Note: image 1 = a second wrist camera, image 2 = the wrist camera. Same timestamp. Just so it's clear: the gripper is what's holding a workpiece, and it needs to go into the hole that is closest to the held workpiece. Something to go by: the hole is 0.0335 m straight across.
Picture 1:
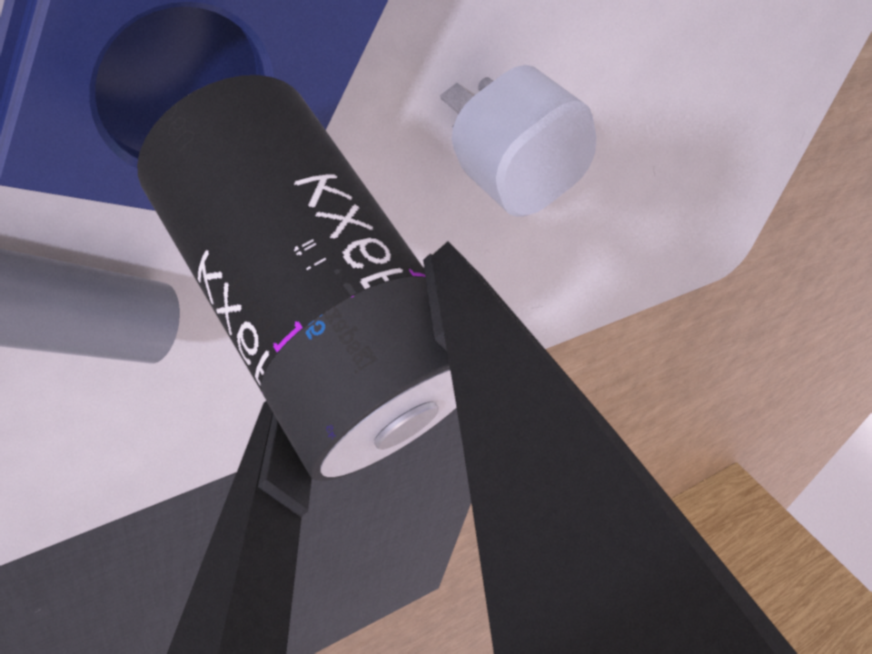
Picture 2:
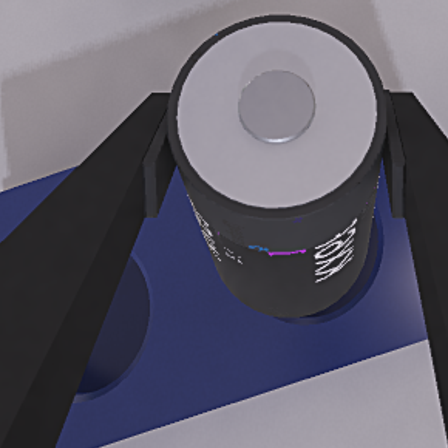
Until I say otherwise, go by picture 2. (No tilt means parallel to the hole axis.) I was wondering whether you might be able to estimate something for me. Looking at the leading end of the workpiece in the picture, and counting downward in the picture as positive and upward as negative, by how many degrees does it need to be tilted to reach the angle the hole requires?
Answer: -14°
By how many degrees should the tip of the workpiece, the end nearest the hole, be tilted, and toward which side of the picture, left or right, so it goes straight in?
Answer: 8° to the right
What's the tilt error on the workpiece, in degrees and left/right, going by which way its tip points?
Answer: 8° left
